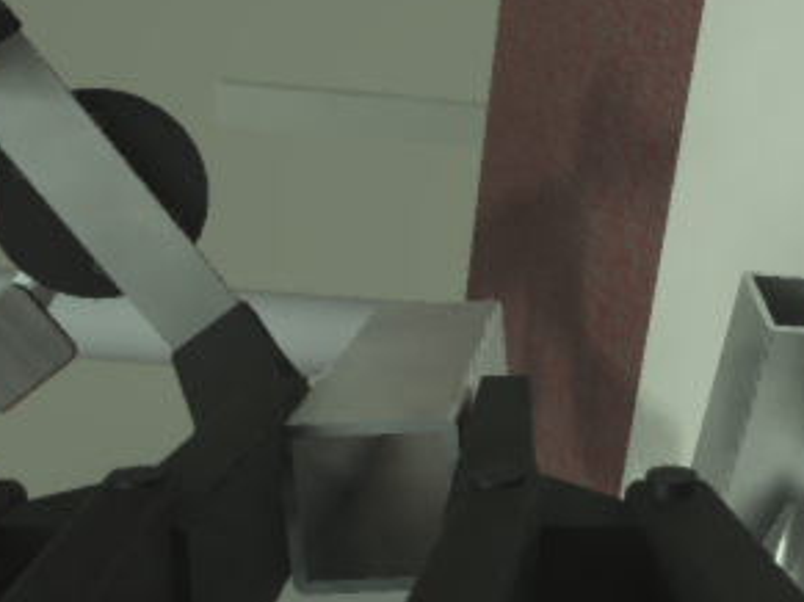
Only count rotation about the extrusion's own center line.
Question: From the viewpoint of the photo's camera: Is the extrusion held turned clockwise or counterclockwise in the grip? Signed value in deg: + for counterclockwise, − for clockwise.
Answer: +4
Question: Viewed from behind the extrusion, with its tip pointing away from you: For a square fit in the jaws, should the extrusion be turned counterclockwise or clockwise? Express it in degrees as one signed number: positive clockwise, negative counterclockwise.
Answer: +4
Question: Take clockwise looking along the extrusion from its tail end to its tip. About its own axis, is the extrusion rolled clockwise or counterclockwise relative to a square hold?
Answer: Counterclockwise
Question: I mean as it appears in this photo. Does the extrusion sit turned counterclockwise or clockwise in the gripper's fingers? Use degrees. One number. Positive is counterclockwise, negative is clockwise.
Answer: +4
